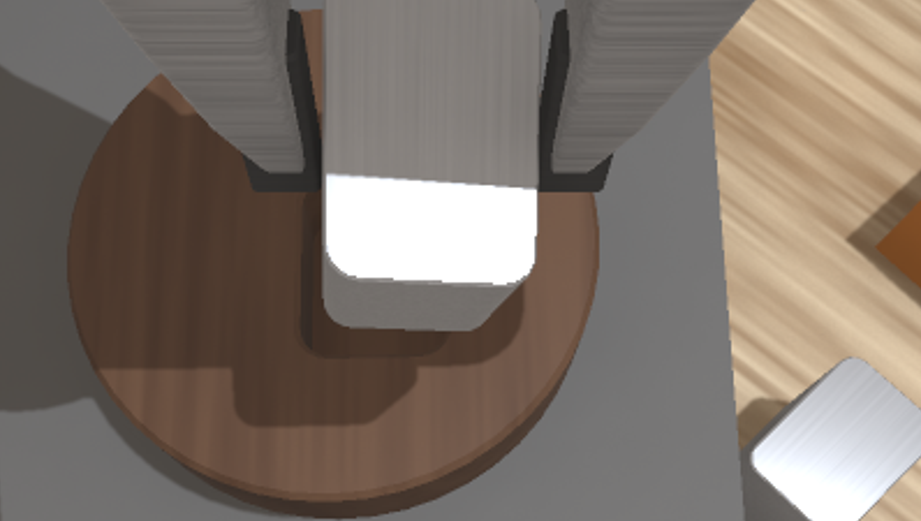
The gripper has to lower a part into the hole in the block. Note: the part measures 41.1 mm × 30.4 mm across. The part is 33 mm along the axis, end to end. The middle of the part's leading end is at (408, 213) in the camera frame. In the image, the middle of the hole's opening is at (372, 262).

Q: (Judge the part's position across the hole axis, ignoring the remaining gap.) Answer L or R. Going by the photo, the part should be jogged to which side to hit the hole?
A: L

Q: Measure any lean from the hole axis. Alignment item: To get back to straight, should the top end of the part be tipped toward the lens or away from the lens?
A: The top end should be tipped 15° away from the lens.

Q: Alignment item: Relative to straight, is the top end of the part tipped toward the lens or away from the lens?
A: The top end is tipped 15° toward the lens.

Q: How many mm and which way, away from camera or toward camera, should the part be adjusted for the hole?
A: 16 mm away from the camera.

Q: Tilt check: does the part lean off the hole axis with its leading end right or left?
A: left

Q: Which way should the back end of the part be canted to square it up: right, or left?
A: It should be canted left.

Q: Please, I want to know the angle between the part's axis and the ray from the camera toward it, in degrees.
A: 20

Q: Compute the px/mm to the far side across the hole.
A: 3.9

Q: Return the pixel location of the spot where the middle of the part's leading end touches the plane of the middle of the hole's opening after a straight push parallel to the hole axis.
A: (417, 319)

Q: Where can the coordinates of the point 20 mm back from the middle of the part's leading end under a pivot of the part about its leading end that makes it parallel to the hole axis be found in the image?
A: (401, 136)

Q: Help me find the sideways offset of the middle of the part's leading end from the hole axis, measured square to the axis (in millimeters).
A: 18
